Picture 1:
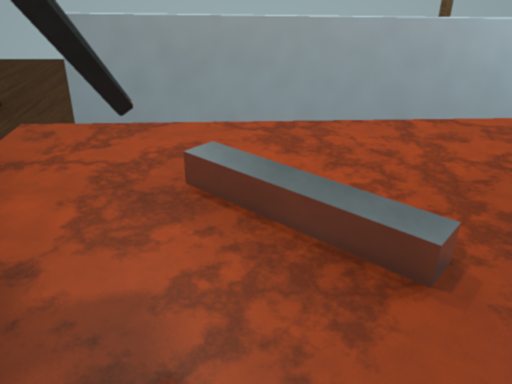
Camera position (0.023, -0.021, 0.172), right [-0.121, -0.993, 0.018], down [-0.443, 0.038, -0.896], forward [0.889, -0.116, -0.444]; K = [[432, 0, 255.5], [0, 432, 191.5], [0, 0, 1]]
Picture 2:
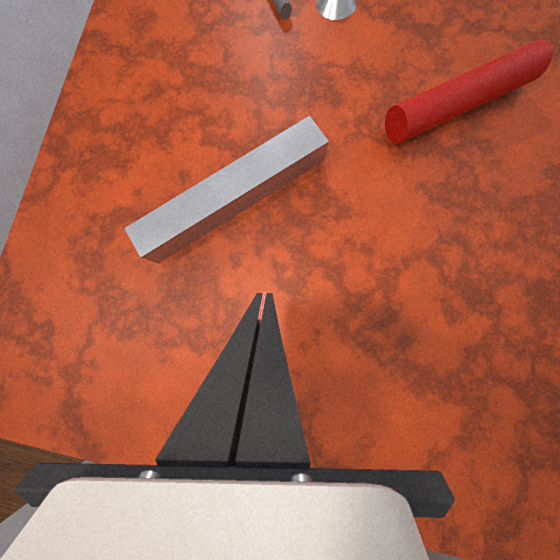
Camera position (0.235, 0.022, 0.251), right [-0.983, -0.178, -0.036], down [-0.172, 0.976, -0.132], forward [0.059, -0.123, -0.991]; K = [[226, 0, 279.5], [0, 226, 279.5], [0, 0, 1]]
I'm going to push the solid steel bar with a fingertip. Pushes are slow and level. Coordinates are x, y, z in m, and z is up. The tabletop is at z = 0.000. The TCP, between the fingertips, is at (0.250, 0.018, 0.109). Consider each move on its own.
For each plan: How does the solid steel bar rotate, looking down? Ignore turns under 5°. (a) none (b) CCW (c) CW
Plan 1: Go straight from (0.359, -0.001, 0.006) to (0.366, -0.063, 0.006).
c
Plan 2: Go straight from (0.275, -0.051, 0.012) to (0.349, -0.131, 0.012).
b
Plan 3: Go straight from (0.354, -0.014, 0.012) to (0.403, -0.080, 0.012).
c
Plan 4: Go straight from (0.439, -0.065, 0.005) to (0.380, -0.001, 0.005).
b
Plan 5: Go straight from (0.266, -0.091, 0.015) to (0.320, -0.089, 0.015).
a
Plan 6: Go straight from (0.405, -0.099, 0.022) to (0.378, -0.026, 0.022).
b
